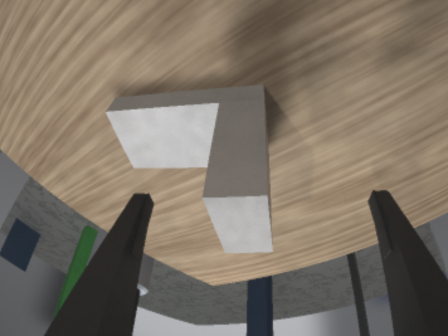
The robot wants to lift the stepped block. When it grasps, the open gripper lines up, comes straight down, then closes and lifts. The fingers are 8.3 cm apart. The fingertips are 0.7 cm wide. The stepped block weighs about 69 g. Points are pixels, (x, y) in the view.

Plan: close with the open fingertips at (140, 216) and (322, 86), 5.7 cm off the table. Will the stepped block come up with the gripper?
No.
